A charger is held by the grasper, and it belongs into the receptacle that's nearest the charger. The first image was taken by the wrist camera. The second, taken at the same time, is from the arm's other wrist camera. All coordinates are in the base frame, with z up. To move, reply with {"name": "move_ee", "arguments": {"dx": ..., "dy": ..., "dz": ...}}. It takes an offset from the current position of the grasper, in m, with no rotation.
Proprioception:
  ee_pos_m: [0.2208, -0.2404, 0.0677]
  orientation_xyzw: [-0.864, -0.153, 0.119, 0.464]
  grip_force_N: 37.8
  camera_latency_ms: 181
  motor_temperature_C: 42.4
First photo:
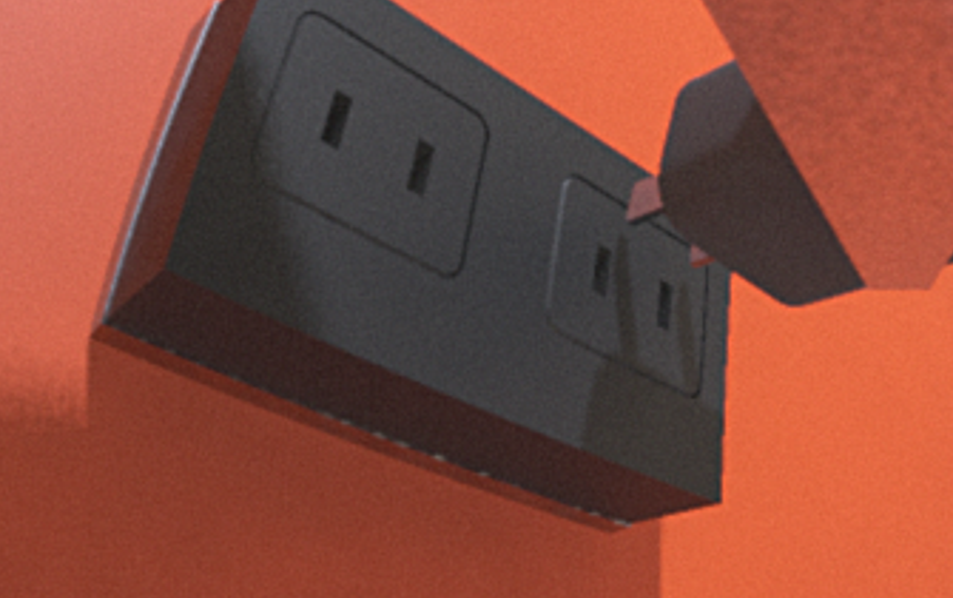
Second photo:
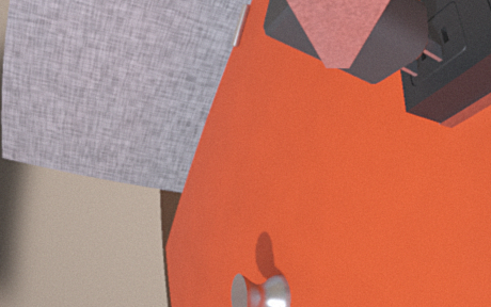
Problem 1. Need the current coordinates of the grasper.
[0.2208, -0.2404, 0.0677]
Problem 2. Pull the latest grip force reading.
37.8 N
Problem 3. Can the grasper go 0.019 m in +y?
{"name": "move_ee", "arguments": {"dx": 0.0000, "dy": 0.0190, "dz": 0.0000}}
